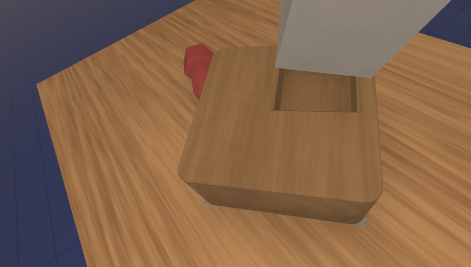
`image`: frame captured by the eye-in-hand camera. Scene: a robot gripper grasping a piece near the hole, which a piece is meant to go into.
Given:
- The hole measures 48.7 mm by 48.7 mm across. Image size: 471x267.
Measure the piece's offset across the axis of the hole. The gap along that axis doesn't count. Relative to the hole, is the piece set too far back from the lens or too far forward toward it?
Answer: Too far forward toward the lens, 1.3 mm.
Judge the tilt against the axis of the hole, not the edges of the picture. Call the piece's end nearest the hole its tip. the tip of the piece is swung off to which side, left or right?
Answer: left
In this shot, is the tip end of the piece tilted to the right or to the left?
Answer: It's tilted to the left.
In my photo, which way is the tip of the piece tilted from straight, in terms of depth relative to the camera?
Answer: Away from the camera
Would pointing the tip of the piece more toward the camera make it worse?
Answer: No
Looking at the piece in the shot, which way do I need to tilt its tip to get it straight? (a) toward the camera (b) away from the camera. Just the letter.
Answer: a
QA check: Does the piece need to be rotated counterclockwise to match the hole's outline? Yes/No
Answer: No
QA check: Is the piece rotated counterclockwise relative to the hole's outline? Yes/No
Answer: Yes
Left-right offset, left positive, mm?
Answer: -3.5 mm
